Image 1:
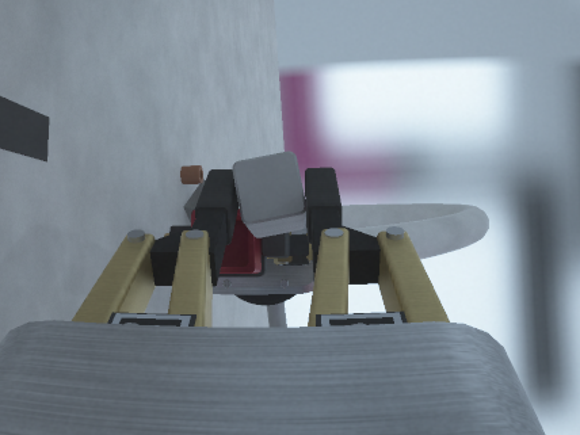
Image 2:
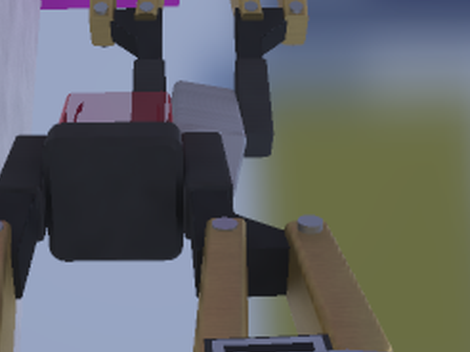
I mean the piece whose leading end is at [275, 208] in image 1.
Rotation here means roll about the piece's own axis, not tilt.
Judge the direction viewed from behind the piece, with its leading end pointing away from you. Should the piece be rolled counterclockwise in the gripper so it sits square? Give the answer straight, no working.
no

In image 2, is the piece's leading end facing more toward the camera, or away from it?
toward

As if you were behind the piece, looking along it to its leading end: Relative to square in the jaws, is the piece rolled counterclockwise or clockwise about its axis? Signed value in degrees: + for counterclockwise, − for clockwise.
10

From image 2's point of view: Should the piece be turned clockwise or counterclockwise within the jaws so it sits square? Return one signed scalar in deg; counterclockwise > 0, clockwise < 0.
10

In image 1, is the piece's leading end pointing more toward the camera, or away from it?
away
